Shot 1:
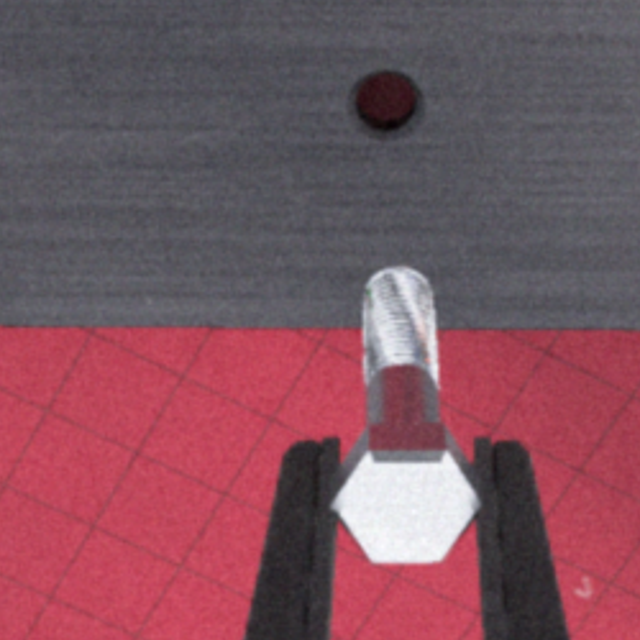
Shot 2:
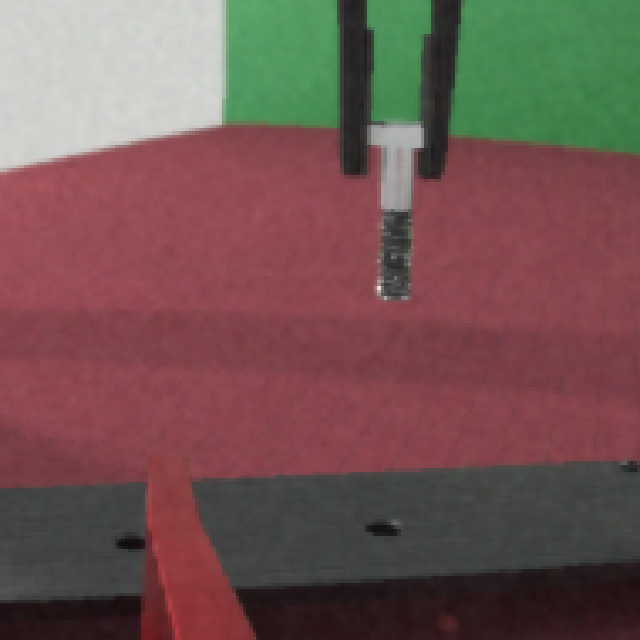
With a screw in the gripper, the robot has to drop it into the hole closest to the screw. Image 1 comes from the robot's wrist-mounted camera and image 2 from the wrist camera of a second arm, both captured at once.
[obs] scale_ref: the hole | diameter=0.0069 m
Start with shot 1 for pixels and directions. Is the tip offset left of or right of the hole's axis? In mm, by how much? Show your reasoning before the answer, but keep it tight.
Tip at (397, 295), hole at (385, 105)
Gap along the axis ≈ 44.1 mm
Pushed straight in, it lands at (395, 106)
Its miss has a component of 9.6 px right
Scale that way ≈ 9.05 px/mm
Offset = 9.6 / 9.05 = 1.1 mm
Final answer: right, 1.1 mm
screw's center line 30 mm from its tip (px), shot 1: (406, 502)
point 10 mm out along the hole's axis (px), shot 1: (385, 141)
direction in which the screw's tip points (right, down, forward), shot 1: [-0.02, -0.35, 0.94]
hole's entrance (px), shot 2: (383, 526)
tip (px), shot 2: (393, 298)
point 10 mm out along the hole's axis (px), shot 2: (387, 477)
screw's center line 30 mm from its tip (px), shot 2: (398, 128)
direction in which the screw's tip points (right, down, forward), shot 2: [0.01, 0.93, 0.36]
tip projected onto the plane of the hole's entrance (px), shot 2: (377, 526)
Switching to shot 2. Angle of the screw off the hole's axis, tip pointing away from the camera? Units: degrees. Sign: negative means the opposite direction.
0
